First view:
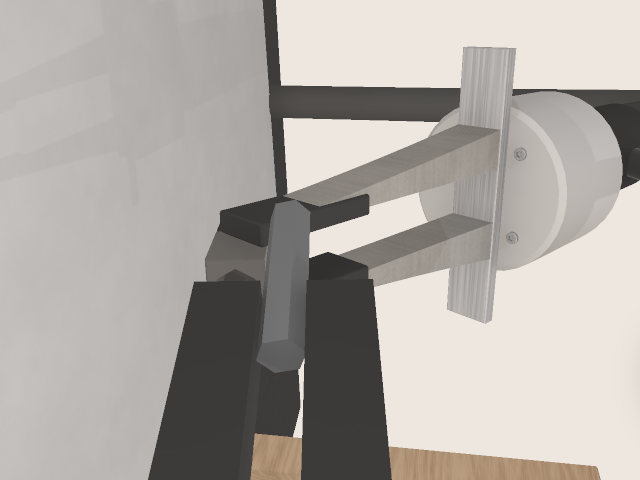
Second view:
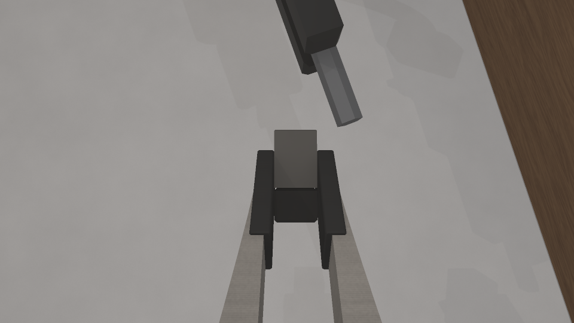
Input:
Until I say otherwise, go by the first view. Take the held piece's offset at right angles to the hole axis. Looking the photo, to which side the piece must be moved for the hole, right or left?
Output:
Left

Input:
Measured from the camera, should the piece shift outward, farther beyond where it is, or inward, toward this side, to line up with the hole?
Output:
Outward

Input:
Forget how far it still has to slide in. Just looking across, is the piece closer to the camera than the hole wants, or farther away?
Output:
closer

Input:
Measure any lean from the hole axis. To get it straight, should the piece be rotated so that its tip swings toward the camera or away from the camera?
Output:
Away from the camera

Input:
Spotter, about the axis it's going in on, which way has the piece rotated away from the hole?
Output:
Clockwise
